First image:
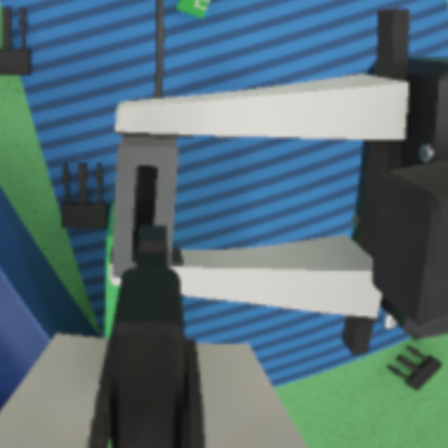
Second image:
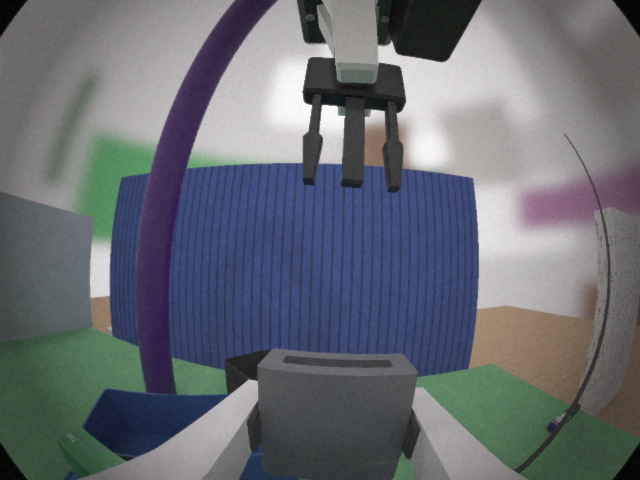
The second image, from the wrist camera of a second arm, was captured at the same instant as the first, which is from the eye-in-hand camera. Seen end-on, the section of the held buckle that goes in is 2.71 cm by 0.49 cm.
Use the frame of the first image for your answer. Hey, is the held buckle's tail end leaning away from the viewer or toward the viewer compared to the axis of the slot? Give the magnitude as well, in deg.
Toward, 2°

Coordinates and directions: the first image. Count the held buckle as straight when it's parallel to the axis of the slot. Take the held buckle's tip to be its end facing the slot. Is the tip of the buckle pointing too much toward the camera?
No

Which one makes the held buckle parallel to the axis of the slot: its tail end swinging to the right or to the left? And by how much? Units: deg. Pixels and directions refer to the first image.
0°

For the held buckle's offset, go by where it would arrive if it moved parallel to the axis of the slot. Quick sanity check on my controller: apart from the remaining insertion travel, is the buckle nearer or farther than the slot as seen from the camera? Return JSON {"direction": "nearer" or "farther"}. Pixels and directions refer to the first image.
{"direction": "nearer"}

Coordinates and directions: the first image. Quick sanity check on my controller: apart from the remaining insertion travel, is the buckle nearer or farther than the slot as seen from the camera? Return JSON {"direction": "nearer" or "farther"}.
{"direction": "nearer"}

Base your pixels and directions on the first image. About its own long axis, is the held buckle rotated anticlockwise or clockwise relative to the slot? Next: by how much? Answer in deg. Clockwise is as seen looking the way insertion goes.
Anticlockwise, 3°

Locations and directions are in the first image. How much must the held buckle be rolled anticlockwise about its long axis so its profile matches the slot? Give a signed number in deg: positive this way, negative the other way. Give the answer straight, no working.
-3

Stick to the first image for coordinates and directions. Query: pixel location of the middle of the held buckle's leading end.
[153, 286]

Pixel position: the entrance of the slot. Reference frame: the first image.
[144, 216]

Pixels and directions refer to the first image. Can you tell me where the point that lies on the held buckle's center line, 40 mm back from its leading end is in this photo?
[147, 414]

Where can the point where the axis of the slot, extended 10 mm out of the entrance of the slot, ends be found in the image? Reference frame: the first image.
[142, 229]

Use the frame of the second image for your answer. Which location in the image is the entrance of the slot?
[338, 363]

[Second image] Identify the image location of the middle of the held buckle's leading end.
[351, 185]

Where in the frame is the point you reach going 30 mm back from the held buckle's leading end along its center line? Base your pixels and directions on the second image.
[354, 96]

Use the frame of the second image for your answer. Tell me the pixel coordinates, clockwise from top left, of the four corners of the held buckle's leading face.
[302, 177], [401, 186], [396, 193], [304, 184]

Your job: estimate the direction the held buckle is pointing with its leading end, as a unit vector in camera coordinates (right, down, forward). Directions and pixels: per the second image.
[-0.08, 0.99, -0.14]

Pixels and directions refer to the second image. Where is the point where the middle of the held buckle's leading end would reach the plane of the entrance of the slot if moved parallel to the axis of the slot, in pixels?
[344, 367]

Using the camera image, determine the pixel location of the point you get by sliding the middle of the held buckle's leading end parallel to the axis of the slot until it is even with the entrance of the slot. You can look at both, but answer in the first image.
[156, 210]
